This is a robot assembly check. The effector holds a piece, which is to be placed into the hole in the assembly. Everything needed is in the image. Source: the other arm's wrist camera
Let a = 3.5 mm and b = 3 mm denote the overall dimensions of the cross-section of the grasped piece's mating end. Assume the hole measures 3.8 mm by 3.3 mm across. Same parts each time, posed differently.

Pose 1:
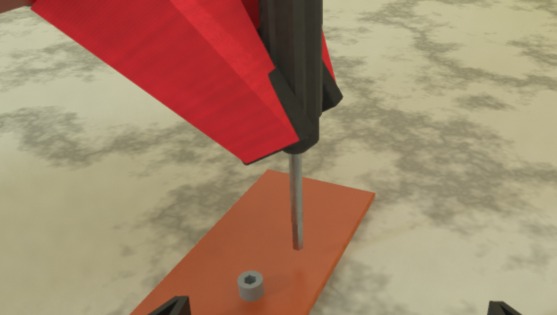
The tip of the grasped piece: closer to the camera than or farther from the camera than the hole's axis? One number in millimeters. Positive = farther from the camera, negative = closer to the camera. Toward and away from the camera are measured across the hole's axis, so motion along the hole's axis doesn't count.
11.4
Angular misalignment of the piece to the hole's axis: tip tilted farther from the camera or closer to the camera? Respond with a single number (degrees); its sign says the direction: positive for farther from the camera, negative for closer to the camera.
-1
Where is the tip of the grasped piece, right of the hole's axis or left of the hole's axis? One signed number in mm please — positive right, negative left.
14.6
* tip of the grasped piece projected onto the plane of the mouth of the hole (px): (298, 247)
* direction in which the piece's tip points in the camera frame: [-0.01, 0.80, 0.59]

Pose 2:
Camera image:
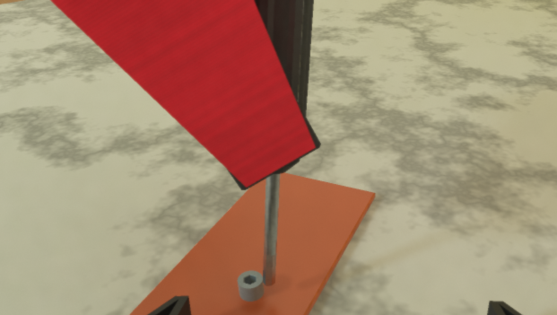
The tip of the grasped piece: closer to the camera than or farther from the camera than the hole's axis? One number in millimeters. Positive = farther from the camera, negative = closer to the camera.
-2.9
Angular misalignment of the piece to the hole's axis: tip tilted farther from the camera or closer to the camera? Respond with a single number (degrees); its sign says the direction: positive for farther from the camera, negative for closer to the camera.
-9
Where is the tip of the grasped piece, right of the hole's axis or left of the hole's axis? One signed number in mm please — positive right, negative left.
5.0
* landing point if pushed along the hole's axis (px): (269, 284)
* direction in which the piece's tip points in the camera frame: [-0.08, 0.89, 0.45]

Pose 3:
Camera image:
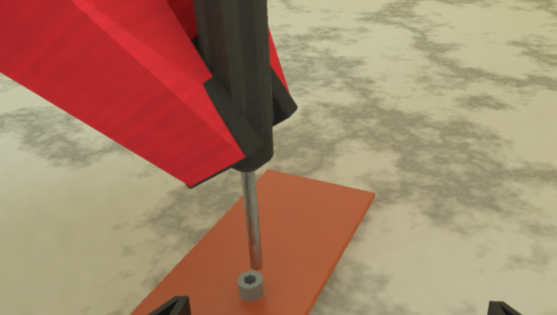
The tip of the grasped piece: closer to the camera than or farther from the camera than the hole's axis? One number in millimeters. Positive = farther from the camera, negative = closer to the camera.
1.0
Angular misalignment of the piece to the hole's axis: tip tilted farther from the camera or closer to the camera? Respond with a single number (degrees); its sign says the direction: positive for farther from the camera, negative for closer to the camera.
2
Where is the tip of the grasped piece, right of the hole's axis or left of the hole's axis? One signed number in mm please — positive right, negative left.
2.3
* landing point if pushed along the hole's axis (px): (258, 275)
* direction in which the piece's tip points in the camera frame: [-0.02, 0.78, 0.63]

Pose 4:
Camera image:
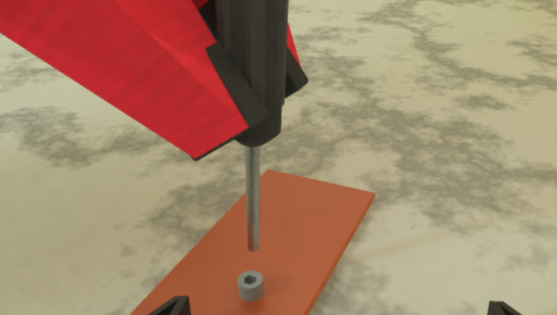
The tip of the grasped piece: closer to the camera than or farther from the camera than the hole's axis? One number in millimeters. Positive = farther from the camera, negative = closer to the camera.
1.3
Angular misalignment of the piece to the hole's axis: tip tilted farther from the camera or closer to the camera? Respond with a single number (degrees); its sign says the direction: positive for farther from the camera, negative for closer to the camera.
3
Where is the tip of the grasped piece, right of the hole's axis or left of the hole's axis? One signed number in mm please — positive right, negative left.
2.0
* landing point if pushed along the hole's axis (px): (256, 275)
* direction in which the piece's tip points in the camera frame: [-0.09, 0.77, 0.63]

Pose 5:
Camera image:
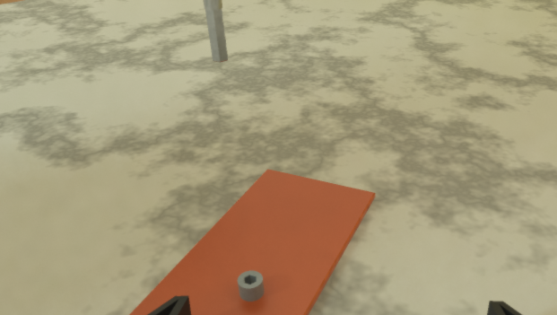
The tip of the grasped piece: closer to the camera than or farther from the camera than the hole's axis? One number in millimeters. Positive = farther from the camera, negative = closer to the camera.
0.0
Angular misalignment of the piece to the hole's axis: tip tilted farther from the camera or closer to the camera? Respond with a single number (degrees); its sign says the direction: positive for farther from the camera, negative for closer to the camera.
0
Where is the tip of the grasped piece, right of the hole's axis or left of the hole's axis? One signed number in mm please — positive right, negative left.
0.0
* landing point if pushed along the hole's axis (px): (250, 279)
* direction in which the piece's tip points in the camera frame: [0.00, 0.80, 0.60]

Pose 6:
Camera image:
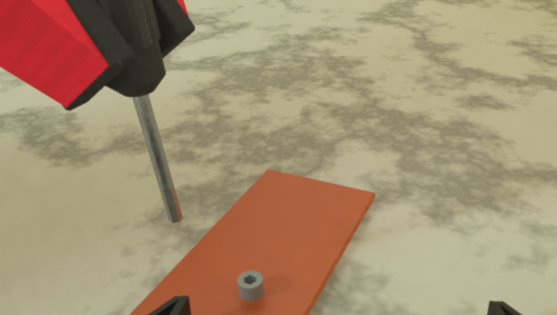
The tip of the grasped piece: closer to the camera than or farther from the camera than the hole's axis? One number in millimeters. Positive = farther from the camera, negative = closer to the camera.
5.0
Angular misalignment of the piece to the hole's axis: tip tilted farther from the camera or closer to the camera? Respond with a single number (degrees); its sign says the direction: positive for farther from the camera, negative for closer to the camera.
-3
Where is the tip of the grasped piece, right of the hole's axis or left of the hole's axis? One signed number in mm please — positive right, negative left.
-16.0
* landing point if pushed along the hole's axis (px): (190, 279)
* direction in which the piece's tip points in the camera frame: [0.06, 0.82, 0.57]

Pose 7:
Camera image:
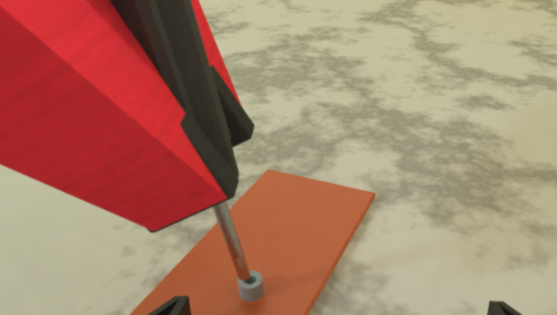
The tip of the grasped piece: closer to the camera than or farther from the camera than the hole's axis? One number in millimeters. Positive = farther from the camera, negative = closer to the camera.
-1.7
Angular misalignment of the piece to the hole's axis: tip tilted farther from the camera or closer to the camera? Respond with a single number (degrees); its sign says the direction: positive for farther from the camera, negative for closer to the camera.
9
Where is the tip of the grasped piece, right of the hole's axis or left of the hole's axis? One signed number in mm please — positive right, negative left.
-1.3
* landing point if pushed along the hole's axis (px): (246, 284)
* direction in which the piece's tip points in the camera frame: [0.08, 0.67, 0.73]

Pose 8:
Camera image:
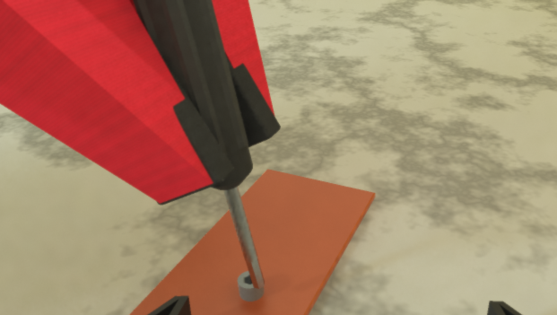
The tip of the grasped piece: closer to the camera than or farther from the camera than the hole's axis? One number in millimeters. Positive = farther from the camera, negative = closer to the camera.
-4.2
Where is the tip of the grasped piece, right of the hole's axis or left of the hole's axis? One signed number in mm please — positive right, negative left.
2.3
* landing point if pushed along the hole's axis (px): (259, 288)
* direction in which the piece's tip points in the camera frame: [0.13, 0.79, 0.60]
